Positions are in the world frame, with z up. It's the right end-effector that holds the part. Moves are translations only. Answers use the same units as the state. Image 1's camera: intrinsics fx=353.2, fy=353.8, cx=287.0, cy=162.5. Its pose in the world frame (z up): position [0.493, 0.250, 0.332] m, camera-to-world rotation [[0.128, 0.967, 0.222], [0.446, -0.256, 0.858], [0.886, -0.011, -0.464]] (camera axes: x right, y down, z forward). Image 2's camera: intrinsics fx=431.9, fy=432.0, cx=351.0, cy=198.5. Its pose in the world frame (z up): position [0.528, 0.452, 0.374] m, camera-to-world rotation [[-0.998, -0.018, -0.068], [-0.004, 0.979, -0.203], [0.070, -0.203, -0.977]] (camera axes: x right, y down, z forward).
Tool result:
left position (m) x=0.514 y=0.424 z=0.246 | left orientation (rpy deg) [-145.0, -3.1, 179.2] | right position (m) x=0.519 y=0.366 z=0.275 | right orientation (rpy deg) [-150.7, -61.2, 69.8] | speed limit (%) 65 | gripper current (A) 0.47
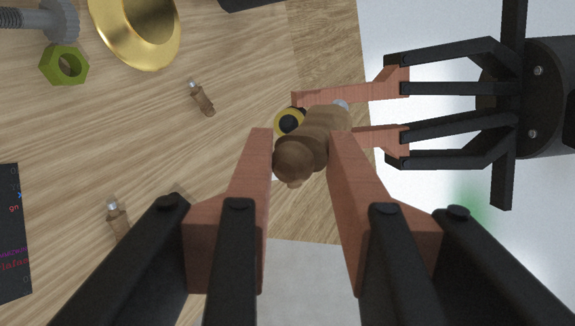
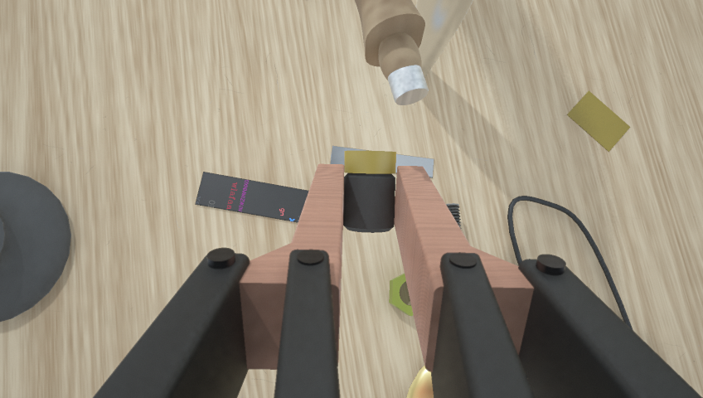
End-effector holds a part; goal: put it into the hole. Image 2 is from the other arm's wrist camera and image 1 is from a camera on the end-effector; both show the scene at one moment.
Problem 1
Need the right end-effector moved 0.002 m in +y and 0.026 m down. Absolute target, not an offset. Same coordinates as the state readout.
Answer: x=0.519 y=0.368 z=0.249
